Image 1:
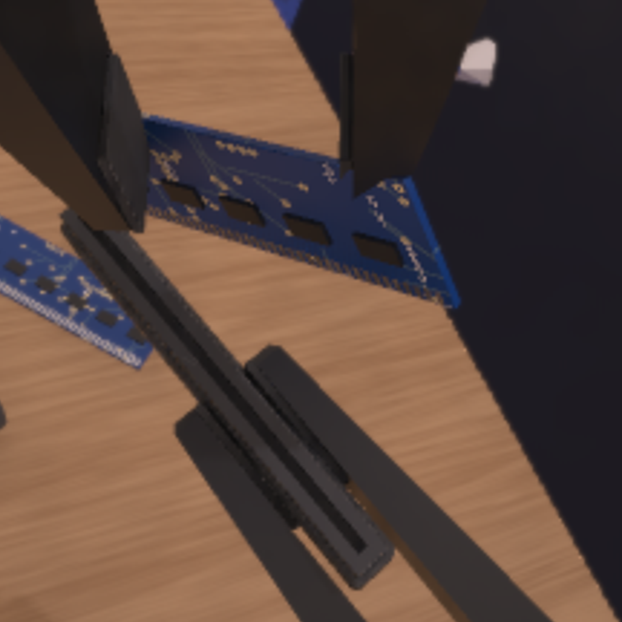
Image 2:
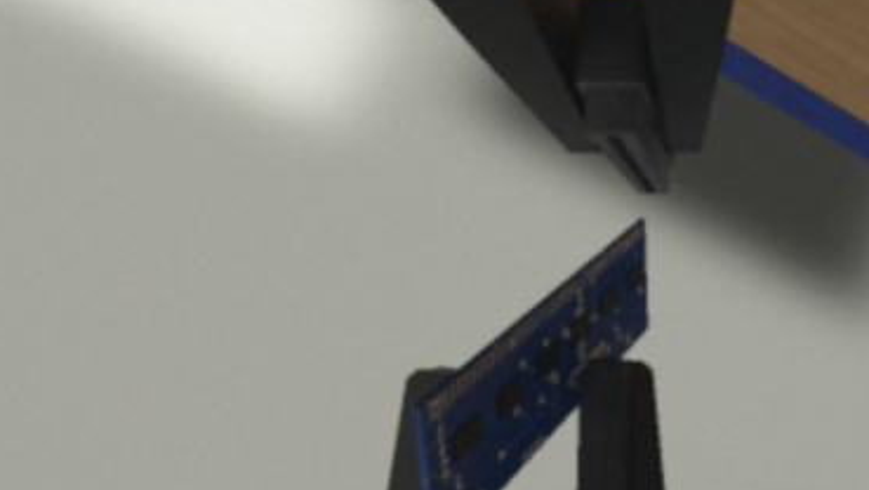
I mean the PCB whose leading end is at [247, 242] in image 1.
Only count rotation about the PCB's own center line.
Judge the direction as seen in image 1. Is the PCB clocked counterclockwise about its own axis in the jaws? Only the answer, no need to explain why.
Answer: No
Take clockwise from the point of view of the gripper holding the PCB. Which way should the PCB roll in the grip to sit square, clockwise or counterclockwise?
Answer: Counterclockwise
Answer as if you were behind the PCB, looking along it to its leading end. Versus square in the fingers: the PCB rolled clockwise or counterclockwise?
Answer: Clockwise
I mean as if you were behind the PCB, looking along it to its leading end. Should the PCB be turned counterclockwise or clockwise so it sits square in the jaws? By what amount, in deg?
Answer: Counterclockwise, 31°
